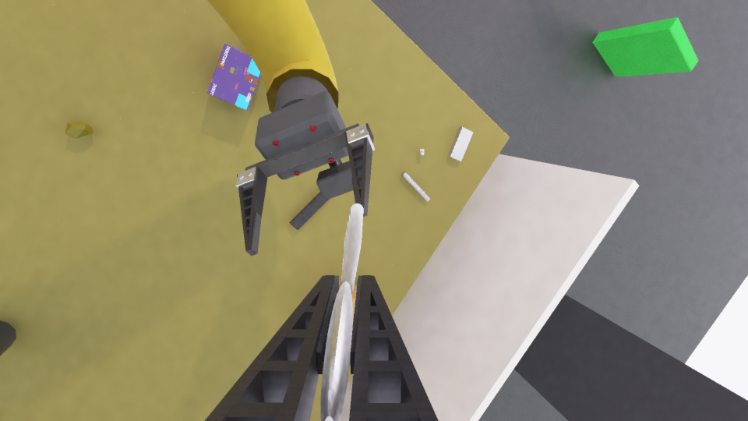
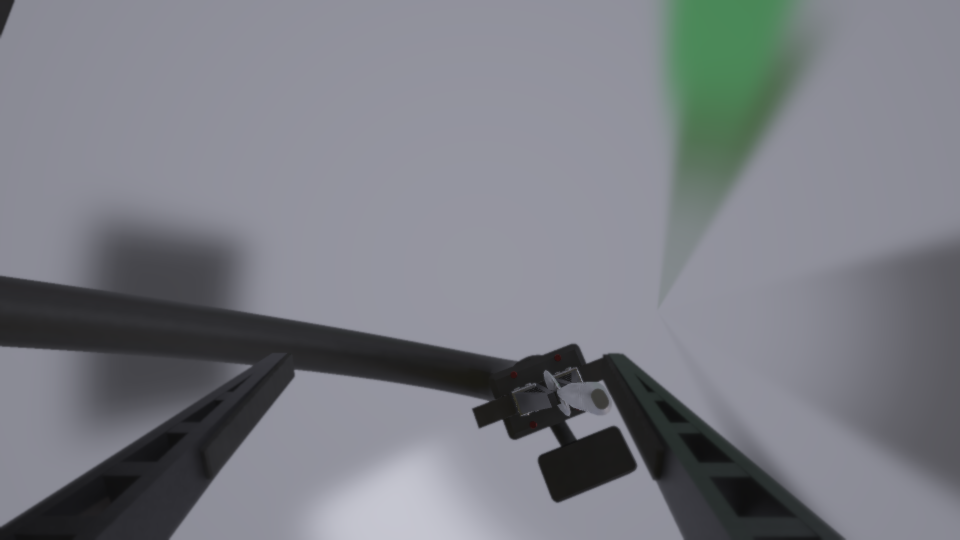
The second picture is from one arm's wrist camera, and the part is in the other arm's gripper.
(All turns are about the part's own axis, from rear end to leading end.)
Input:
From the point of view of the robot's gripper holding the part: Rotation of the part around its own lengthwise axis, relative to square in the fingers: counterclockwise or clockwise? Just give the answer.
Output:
clockwise
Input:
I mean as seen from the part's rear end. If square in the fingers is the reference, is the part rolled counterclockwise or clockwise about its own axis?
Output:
clockwise
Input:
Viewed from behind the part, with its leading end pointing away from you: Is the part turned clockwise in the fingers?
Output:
yes
